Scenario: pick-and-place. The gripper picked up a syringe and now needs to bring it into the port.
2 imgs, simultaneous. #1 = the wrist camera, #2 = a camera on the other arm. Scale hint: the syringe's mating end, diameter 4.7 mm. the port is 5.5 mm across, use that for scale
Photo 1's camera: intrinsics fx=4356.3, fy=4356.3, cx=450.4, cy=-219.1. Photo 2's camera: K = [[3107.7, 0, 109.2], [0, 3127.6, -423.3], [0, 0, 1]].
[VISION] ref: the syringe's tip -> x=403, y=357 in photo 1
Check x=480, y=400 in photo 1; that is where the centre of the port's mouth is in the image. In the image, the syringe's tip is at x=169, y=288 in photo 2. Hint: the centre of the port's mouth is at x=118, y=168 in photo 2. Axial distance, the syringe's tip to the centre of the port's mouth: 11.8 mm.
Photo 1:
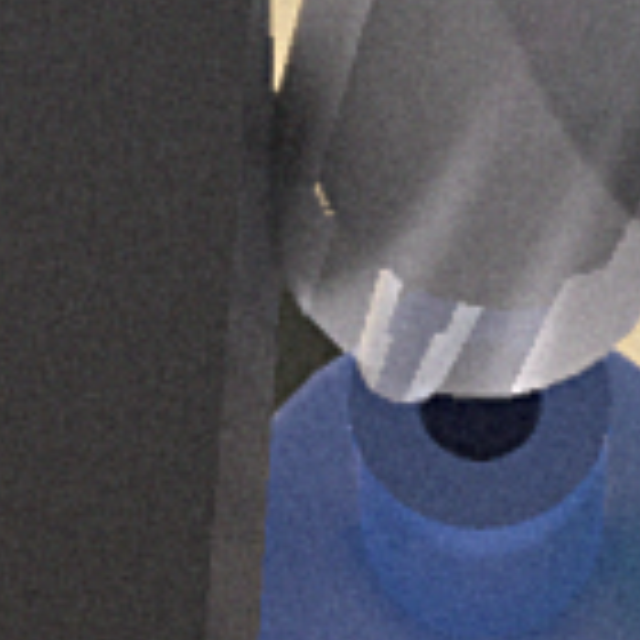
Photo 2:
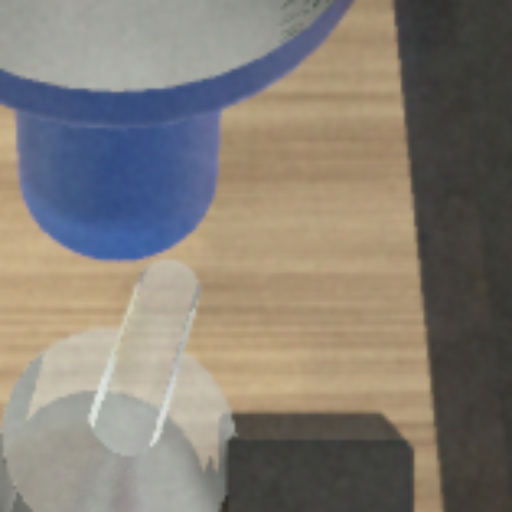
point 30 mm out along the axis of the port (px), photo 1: x=474, y=169
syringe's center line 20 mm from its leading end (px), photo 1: x=465, y=204
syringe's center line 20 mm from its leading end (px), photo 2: x=123, y=427
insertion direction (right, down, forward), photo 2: [0.00, -0.62, -0.79]
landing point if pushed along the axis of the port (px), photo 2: x=171, y=195
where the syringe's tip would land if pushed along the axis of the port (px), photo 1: x=409, y=437
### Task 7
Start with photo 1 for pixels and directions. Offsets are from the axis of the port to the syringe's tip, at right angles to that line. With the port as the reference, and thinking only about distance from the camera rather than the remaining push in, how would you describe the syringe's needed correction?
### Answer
Further from the camera
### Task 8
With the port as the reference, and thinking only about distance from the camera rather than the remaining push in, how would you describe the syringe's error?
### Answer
Closer to the camera than the target
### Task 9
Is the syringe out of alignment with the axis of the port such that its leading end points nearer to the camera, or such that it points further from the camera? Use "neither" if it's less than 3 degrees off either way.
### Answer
neither
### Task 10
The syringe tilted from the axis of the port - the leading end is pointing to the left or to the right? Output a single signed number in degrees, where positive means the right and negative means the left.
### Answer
-8
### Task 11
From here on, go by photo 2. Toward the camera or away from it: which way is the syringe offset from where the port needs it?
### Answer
Toward
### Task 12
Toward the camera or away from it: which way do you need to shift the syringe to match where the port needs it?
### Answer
Away
